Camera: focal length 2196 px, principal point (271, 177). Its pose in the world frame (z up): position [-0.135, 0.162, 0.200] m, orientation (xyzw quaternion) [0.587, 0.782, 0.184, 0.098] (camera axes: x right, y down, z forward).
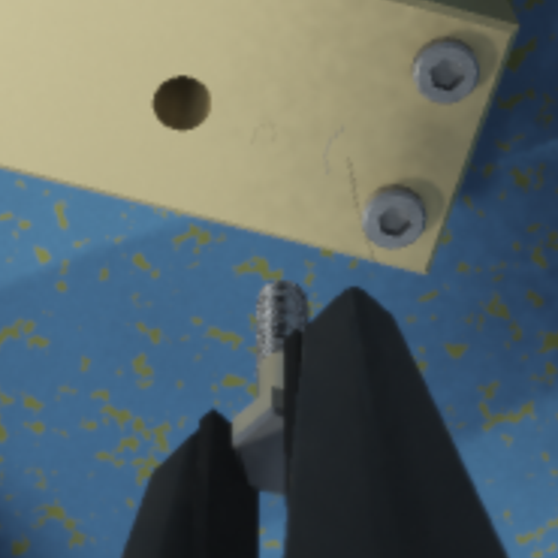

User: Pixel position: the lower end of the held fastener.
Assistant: (282, 302)

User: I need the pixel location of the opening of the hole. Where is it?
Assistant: (182, 103)

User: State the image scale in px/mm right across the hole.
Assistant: 11.0

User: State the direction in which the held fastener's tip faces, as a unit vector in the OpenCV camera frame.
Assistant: [0.00, -0.35, 0.94]

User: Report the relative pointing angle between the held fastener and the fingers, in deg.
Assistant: 0.0°

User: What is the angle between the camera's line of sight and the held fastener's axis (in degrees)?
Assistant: 23.7°

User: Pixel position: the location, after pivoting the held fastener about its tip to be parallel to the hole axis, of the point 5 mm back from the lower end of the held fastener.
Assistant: (287, 333)

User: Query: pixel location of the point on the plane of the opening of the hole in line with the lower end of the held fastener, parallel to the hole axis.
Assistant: (255, 122)

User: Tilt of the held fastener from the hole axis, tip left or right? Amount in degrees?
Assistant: Right, 3.3°

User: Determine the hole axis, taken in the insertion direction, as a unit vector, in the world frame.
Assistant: [0.00, 0.00, -1.00]

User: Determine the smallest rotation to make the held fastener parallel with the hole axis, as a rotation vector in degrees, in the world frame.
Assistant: [-4, 2, 0]

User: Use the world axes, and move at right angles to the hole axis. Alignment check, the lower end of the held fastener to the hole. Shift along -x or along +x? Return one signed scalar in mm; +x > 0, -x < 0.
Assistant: 0.0

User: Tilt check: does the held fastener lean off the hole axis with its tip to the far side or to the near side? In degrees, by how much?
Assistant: Far side, 3.7°

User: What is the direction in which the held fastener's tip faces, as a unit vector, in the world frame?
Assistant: [0.04, 0.08, -1.00]

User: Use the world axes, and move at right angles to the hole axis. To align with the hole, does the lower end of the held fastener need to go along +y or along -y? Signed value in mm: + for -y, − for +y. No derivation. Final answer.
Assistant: 7.0

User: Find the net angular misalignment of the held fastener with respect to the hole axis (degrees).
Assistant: 5.0°
